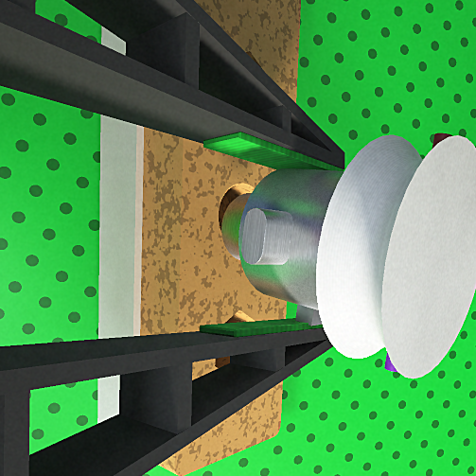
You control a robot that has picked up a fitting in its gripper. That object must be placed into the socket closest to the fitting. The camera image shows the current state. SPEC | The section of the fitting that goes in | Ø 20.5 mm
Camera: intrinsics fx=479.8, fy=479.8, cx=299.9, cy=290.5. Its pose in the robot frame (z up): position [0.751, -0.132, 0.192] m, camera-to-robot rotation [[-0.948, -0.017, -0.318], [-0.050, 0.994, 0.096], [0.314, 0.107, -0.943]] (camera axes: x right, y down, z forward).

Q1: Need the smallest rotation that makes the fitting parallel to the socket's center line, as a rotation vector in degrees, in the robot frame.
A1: [5, -1, 3]

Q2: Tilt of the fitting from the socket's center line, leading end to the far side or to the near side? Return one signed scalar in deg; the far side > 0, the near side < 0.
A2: 1

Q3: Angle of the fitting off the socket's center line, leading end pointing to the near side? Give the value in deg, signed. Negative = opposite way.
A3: -1

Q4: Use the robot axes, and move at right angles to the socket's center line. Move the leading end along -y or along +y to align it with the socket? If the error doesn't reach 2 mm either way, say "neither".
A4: -y

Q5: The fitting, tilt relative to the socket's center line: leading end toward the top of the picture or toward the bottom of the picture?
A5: up

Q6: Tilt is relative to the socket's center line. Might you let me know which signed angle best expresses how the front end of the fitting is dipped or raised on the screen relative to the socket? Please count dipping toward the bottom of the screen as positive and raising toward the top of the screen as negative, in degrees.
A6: -6°

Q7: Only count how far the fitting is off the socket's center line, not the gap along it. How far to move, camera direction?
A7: 11 mm away from the camera.

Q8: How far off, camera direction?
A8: 11 mm too close to the camera.

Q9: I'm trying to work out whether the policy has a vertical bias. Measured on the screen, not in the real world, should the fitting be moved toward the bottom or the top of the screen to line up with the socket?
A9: Top

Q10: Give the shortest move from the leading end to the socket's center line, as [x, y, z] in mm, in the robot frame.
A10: [-8.8, -3.8, -5.8]
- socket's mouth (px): [243, 216]
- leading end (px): [245, 226]
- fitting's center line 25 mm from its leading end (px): [310, 238]
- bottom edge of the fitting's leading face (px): [243, 258]
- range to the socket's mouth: 16.4 cm
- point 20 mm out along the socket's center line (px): [289, 217]
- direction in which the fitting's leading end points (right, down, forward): [-0.77, -0.21, 0.61]
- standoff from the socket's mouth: 12 mm
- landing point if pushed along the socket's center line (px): [219, 226]
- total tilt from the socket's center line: 6°
